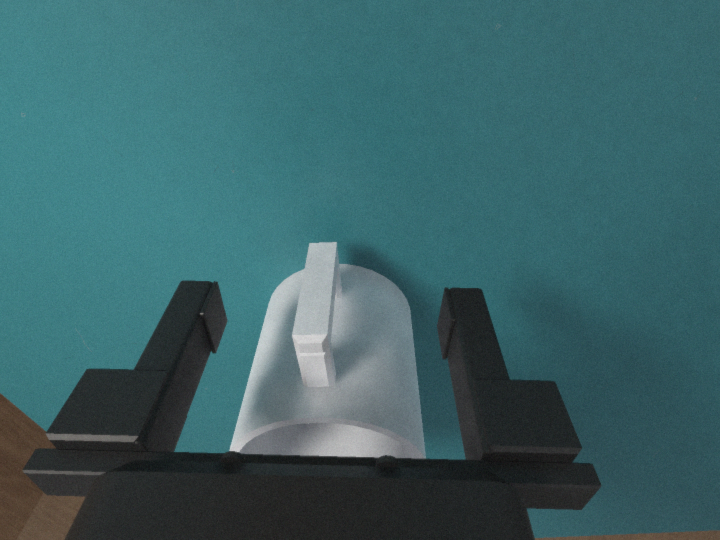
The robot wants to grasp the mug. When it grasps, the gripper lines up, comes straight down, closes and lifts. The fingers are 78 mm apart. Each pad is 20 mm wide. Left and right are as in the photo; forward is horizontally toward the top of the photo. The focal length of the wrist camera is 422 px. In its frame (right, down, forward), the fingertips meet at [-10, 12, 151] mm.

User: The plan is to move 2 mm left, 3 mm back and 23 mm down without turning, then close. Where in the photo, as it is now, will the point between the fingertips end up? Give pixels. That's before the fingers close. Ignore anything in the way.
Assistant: [331, 269]

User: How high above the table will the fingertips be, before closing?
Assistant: 37 mm

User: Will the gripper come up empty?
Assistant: No.
